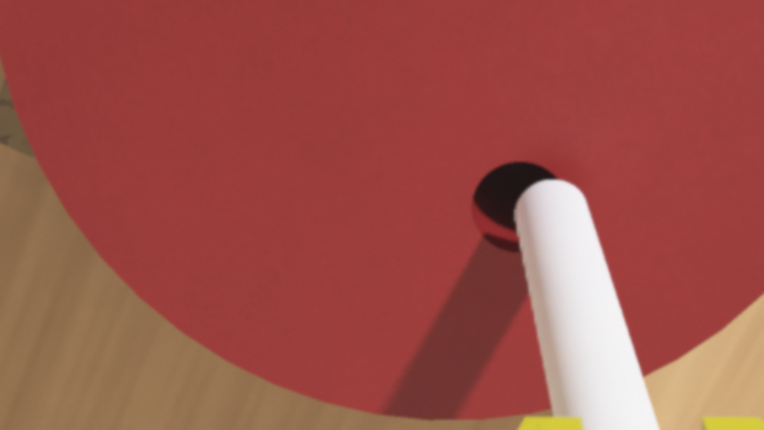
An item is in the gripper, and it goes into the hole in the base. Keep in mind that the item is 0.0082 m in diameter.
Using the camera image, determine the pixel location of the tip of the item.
(550, 210)
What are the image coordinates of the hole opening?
(519, 207)
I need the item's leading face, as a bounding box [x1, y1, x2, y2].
[518, 180, 582, 239]
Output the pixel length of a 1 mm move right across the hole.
8.6
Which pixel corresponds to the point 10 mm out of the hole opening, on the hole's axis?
(520, 238)
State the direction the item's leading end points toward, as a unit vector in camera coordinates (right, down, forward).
[-0.08, -0.46, 0.88]
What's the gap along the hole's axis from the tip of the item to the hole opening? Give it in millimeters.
4.0 mm
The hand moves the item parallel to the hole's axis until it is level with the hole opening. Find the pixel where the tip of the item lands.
(549, 198)
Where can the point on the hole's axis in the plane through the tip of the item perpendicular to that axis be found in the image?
(520, 219)
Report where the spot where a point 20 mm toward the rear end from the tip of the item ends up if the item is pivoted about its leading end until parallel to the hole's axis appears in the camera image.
(556, 277)
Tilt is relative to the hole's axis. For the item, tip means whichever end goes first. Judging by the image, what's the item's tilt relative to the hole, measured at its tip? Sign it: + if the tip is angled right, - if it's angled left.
-4°
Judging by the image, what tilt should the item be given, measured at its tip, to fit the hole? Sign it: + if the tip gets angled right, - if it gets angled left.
4°
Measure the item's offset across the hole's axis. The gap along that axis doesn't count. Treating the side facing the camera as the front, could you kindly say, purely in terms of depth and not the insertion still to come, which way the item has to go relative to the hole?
Toward the back
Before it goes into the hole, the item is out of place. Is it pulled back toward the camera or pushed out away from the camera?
Pulled back
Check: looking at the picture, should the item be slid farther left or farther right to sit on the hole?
Farther left
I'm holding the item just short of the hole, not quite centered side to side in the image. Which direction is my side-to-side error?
Rightward.
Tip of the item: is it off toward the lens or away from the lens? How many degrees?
Toward the lens, 5°
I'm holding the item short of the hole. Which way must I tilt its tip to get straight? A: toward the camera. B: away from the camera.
B
